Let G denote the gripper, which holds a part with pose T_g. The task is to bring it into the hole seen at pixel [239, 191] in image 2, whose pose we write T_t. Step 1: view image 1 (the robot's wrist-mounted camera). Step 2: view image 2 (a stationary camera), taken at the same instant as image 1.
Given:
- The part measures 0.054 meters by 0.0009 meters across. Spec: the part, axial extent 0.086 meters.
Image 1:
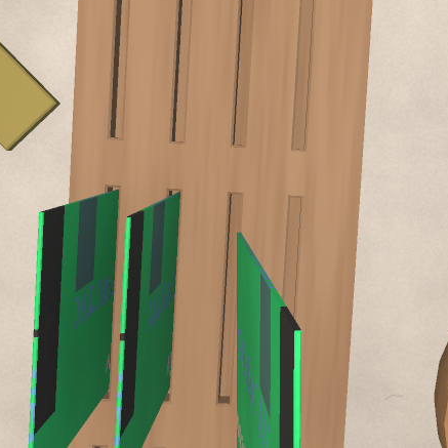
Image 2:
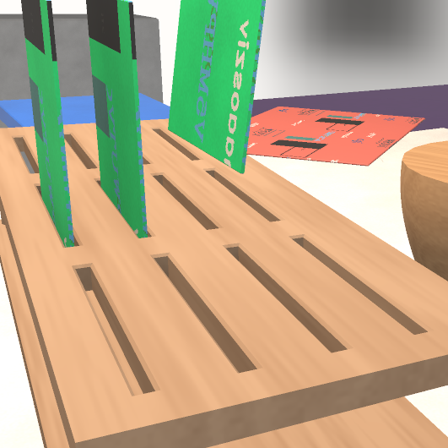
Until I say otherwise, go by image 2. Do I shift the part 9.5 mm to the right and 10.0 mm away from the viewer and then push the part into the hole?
No. Swing the part's back end 8° to the left and 3° toward the viewer, pivoting on its tip. Roll it 3° clockwise, as seen from its back end. Then make that move, and push it straight in.
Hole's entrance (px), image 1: (289, 303)
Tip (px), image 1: (238, 341)
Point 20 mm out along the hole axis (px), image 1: (289, 323)
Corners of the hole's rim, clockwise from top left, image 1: (290, 197), (301, 198), (288, 406), (277, 406)
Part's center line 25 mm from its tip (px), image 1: (248, 377)
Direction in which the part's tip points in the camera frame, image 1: [-0.20, -0.05, 0.98]
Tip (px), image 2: (201, 149)
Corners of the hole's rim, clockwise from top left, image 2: (204, 169), (214, 168), (282, 219), (271, 221)
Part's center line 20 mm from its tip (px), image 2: (210, 71)
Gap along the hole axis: 14.2 mm
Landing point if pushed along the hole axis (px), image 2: (203, 202)
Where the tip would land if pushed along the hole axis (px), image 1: (242, 325)
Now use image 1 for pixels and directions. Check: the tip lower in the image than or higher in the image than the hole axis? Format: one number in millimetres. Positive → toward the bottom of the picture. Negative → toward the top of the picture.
6.0
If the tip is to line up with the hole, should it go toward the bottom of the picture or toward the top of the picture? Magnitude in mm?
6.0 mm up
